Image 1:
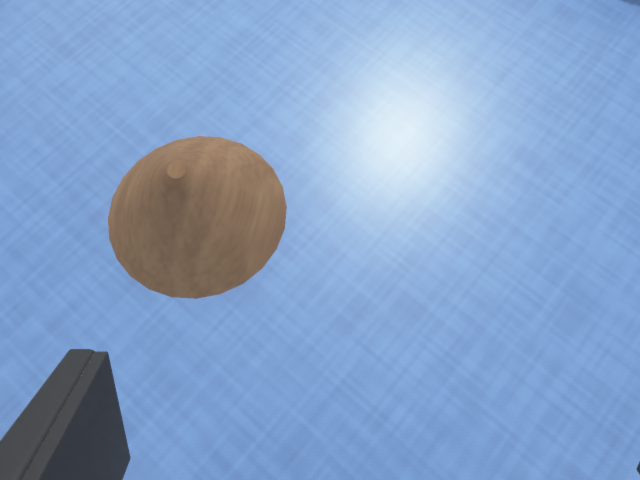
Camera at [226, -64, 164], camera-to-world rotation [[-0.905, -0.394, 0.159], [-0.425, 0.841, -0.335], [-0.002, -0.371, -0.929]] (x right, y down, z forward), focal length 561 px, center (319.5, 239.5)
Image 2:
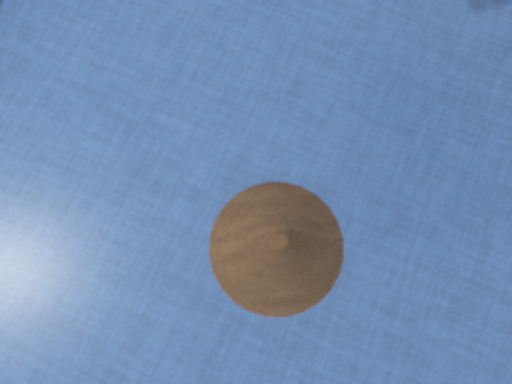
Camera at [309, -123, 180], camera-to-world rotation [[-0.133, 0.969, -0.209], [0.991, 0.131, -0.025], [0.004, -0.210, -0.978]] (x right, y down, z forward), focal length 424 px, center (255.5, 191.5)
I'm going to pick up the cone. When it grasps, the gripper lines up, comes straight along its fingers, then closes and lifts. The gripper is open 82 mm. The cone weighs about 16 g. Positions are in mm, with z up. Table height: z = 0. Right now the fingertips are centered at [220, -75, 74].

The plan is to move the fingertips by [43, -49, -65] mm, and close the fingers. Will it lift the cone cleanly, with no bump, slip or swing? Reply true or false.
false
